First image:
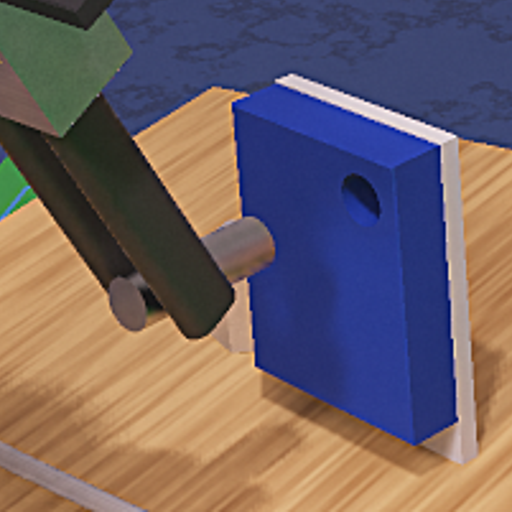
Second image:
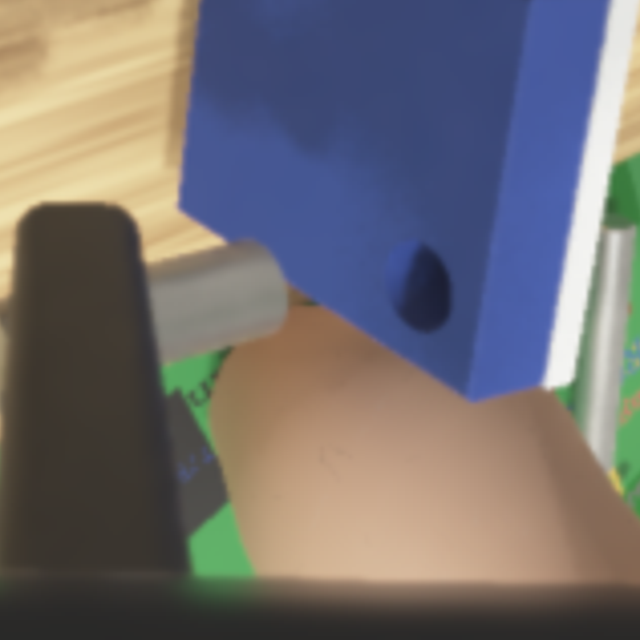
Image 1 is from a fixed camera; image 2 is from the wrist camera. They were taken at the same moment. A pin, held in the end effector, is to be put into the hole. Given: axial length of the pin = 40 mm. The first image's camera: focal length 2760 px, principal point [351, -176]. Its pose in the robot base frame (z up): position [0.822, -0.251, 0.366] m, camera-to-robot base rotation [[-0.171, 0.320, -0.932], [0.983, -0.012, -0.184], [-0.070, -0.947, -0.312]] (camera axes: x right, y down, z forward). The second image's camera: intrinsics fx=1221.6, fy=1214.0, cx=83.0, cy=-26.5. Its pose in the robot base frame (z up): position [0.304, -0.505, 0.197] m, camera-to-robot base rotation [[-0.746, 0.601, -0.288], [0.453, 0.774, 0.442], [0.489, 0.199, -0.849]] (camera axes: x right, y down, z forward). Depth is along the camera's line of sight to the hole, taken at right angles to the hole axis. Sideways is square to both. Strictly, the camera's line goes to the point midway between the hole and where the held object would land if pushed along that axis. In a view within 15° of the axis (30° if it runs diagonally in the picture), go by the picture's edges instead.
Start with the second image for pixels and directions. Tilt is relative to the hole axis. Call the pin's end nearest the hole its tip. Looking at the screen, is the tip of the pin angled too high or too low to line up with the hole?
Too high
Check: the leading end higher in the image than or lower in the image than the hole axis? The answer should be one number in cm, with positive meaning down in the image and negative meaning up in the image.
-0.38
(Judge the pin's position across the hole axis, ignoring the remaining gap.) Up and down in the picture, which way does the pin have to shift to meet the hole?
Down
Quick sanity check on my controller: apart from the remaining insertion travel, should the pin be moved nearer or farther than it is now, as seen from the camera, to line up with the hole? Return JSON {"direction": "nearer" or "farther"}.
{"direction": "farther"}
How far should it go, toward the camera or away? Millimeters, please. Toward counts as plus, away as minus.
-1.6 mm
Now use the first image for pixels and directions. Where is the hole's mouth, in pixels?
[360, 200]
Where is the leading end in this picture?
[255, 242]
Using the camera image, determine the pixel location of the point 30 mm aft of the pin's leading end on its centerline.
[159, 289]
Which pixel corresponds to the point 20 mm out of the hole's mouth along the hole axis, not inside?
[297, 230]
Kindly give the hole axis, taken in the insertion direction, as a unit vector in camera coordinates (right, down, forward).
[0.73, -0.26, 0.63]
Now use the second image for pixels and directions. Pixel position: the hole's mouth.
[417, 286]
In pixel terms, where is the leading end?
[255, 286]
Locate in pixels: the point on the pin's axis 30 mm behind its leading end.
[59, 339]
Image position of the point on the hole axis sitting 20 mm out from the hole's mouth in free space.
[310, 306]
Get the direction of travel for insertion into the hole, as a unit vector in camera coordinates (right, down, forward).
[0.87, -0.01, 0.50]
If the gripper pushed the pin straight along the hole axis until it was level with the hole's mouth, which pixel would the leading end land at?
[418, 258]
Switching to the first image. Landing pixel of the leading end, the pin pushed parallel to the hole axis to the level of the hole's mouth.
[349, 197]
